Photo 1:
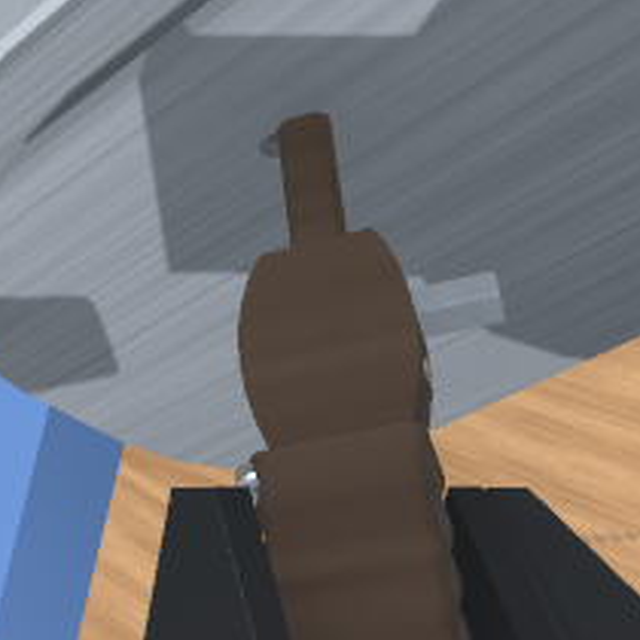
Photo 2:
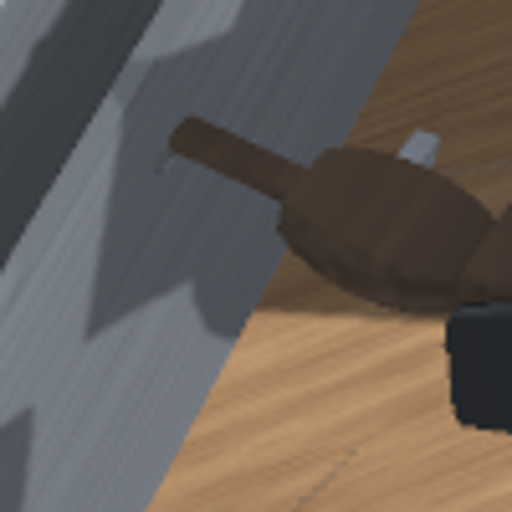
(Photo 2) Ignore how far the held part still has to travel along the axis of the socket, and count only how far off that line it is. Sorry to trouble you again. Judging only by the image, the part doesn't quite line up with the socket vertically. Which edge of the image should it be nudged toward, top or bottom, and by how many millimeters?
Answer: Bottom, 1.9 mm
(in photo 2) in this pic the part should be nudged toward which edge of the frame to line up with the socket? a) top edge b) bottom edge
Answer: b
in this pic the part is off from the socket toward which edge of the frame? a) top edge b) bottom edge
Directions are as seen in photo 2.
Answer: a
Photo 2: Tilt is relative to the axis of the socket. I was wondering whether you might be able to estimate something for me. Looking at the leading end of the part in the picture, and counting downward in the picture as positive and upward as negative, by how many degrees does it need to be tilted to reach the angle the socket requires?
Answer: +3°
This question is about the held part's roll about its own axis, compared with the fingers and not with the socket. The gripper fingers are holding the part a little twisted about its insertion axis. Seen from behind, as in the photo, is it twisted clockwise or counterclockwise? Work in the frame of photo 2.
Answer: Counterclockwise
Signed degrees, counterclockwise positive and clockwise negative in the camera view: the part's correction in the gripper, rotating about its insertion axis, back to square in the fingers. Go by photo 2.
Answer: -25°
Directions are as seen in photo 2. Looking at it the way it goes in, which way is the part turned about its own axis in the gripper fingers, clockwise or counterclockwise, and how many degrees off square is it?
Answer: 25° counterclockwise
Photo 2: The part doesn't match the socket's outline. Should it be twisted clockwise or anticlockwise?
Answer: anticlockwise
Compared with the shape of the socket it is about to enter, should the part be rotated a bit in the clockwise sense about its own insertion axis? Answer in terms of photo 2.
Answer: No
